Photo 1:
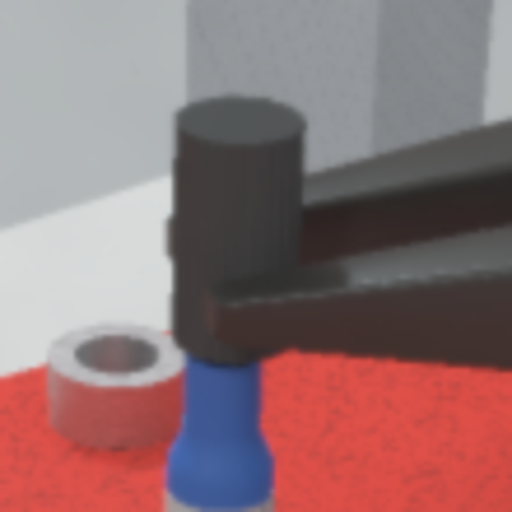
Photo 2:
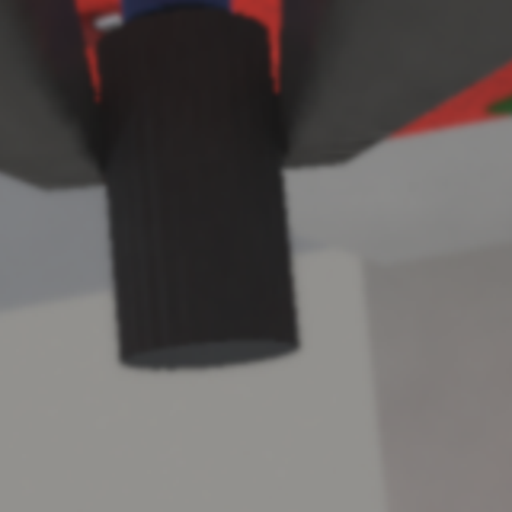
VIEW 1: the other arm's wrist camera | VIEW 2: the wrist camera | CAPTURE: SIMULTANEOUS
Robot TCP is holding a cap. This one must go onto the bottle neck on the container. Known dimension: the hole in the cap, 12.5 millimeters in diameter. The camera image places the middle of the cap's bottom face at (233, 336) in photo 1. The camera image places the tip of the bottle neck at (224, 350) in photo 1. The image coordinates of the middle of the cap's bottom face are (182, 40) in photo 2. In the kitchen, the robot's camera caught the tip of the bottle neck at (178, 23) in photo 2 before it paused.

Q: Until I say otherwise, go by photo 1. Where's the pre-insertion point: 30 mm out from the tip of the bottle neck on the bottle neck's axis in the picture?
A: (230, 139)
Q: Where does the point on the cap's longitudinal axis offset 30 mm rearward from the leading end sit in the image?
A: (240, 124)
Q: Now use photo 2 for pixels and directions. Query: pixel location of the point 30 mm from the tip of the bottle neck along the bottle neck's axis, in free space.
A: (204, 329)
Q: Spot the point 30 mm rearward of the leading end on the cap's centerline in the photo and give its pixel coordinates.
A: (209, 349)
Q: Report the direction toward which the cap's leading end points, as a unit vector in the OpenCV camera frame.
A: [-0.08, -0.98, 0.17]
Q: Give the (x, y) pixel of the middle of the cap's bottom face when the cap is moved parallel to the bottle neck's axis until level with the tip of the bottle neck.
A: (180, 19)
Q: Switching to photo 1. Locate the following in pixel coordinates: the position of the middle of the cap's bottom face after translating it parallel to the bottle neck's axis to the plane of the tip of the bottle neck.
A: (232, 350)
